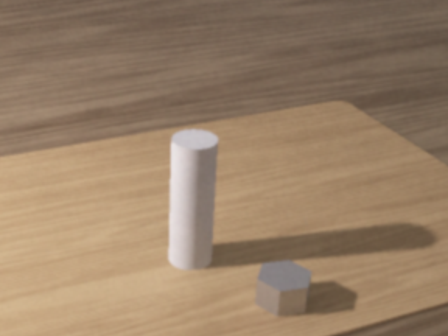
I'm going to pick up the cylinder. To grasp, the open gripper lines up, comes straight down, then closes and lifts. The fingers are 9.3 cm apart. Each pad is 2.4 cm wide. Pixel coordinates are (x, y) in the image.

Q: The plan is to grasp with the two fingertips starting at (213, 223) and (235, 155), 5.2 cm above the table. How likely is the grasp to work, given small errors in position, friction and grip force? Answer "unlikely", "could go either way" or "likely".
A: could go either way
